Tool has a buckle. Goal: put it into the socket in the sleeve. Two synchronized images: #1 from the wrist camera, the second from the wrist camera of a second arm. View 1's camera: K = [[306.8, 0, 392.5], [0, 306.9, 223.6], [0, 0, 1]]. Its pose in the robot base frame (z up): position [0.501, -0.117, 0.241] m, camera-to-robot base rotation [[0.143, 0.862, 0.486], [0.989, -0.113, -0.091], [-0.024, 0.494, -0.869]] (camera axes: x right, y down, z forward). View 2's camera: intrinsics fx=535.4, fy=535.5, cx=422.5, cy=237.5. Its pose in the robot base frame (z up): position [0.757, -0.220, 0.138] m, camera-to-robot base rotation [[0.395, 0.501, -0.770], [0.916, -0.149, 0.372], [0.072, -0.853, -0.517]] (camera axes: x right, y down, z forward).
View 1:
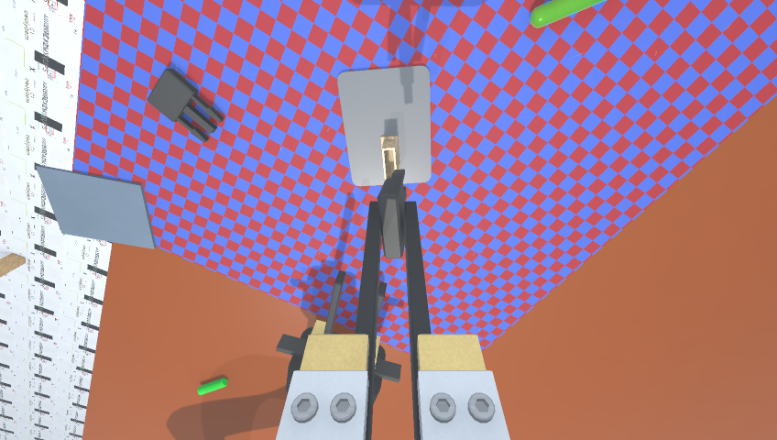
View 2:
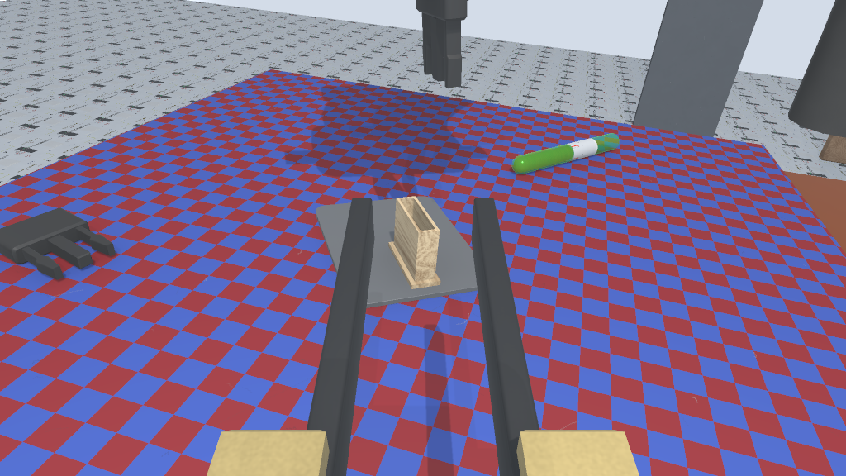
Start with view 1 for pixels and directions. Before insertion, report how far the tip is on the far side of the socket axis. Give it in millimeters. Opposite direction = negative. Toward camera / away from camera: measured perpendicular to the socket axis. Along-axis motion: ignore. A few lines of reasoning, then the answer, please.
View 1: tip at (401, 191), socket at (390, 169)
View 2: tip at (441, 79), socket at (416, 213)
Let g be the gap along the axis, d the offset away from view 1's camera, and s the offset to the right in view 1
s ≈ 7.7 mm
In view 1 it looks 11.2 mm out along the axis: 0.34 g + 0.94 d - 0.05 s = 11.2
In view 2 it looks 52.5 mm out along the axis: 0.88 g - 0.46 d + 0.12 s = 52.5
Solving: g = 54.7 mm, d = -7.5 mm
Answer: -7.5

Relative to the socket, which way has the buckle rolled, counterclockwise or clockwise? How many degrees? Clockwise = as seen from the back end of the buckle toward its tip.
1° counterclockwise

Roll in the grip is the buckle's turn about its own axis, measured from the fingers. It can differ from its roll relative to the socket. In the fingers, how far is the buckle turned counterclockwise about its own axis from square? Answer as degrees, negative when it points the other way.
+5

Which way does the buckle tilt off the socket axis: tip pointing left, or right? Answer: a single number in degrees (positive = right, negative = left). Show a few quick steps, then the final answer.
Tip at (401, 191)
30 mm back along its center line: (394, 214)
If it were straight, that would be at (401, 216)
The difference has a component of 6.8 px left
At about 2.12 px/mm, that's 6.8 / 2.12 = 3.2 mm
Its back end leans asin(3.2 / 30) = 6° that way, so its tip points right
Answer: +6

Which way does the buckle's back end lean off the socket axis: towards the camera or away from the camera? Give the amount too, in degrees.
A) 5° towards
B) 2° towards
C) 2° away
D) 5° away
B
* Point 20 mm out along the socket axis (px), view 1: (389, 179)
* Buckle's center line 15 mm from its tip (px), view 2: (440, 39)
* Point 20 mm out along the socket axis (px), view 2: (420, 170)
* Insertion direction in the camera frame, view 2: [-0.07, 0.85, 0.52]
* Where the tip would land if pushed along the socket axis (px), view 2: (430, 204)
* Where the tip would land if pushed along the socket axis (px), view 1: (401, 160)

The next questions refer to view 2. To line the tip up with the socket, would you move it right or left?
Left

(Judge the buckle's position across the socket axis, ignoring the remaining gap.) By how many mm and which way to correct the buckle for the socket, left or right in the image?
5.6 mm left
